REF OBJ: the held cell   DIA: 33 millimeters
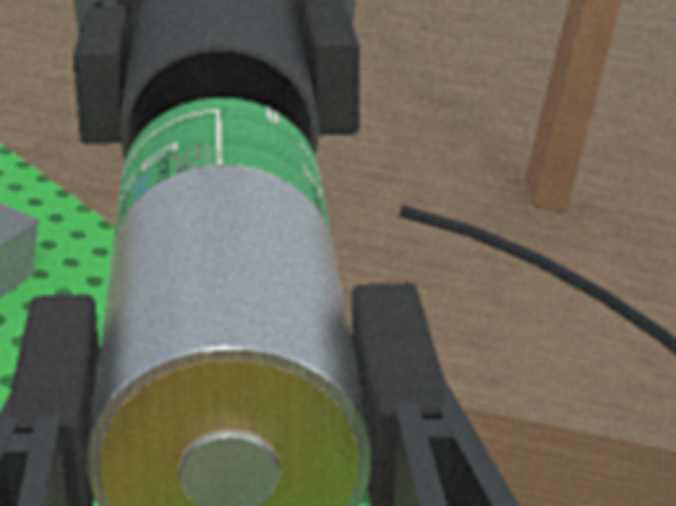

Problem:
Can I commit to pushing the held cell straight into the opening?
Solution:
Yes. It's lined up and straight, so slide it straight in.
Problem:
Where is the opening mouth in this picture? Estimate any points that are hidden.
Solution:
[219, 135]
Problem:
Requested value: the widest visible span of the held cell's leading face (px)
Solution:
198
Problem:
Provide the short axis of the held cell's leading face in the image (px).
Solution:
172
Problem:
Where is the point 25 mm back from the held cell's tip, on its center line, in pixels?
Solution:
[223, 277]
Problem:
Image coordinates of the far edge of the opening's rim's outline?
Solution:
[221, 215]
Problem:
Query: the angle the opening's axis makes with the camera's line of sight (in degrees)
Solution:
29
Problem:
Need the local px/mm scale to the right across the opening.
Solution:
5.5
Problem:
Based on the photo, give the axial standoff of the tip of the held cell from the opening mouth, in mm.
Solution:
18
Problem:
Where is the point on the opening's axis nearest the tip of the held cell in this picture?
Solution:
[221, 187]
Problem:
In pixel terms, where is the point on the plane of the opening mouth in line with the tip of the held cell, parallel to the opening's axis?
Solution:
[218, 135]
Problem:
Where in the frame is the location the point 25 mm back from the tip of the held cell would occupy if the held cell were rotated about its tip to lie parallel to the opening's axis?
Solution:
[223, 277]
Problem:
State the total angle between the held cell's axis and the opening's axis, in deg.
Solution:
0
